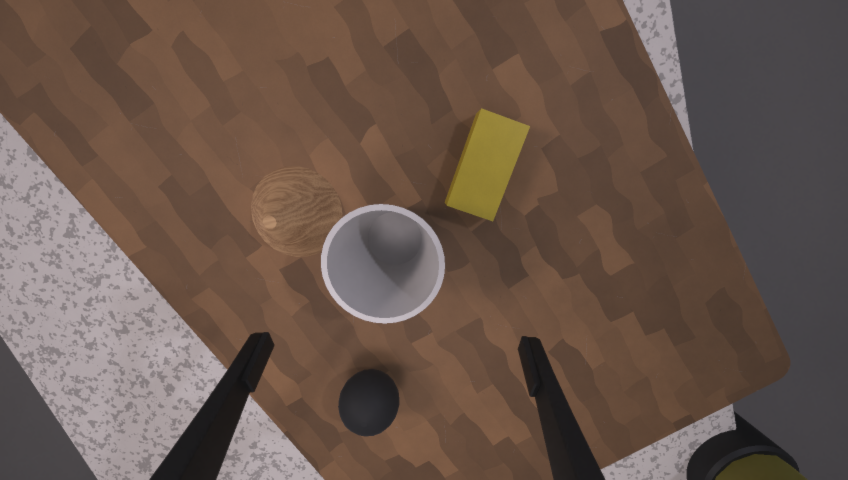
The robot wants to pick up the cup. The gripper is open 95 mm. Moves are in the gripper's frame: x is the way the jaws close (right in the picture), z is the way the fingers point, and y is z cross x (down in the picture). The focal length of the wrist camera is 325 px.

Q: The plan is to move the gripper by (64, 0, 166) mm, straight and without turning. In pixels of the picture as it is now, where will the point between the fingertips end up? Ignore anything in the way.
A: (493, 162)

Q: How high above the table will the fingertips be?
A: 2 mm

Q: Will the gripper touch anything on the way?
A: Yes.

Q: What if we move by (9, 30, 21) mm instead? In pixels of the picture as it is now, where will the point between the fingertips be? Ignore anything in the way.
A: (419, 341)

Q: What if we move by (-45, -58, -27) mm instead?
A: (162, 279)
